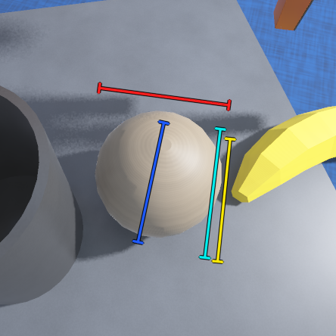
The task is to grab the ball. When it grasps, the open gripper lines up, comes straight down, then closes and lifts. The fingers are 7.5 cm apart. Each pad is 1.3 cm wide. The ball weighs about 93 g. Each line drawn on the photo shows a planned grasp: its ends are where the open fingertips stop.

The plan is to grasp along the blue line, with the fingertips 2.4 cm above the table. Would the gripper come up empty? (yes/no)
no
